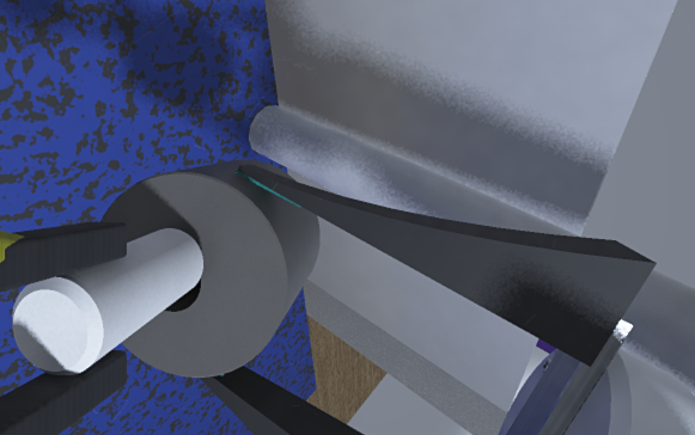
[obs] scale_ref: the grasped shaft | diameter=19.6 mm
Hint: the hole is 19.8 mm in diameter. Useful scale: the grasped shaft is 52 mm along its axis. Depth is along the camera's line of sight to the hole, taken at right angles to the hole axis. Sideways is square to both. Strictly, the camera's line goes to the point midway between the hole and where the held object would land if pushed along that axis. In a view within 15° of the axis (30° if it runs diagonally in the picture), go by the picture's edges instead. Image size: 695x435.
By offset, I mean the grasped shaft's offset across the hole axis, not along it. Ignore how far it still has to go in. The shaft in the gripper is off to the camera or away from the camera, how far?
To the camera, 7.3 mm.
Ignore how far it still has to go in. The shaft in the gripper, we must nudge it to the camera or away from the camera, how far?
Away from the camera, 7.3 mm.
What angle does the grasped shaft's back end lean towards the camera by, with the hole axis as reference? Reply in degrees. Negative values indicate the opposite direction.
1
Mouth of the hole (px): (170, 280)
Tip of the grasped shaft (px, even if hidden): (174, 259)
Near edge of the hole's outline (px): (195, 264)
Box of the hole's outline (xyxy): [141, 248, 200, 311]
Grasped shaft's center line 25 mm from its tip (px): (127, 286)
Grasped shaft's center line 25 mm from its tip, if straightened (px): (126, 287)
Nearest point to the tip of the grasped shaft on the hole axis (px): (163, 284)
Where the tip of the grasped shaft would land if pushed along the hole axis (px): (180, 256)
